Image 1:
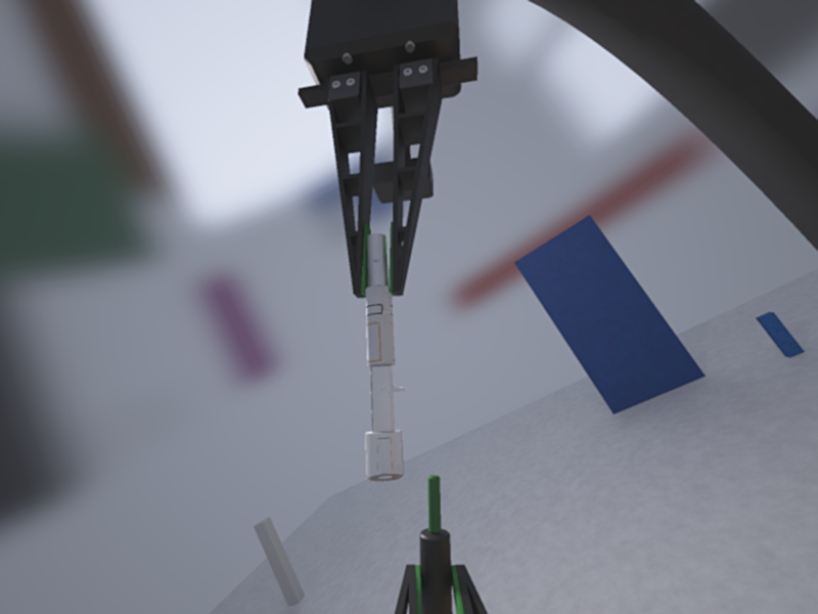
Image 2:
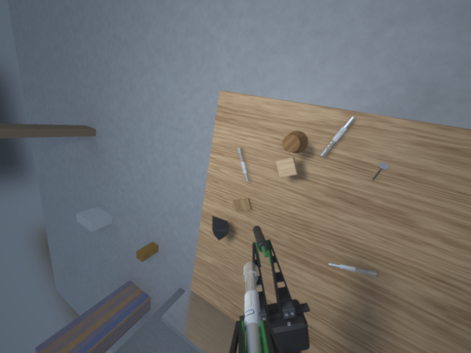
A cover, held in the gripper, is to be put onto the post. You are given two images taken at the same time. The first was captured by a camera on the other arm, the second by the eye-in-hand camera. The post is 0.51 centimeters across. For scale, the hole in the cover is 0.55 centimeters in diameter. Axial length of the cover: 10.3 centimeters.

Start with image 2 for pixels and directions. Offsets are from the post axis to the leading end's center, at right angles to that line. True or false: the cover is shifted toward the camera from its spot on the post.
False

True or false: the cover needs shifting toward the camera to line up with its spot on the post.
True

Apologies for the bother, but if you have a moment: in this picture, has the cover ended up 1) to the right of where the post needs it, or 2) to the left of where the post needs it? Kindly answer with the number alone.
2

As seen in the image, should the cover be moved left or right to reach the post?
Right

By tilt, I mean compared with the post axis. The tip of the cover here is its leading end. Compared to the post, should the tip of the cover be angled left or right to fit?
Left.

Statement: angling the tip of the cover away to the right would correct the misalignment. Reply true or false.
false
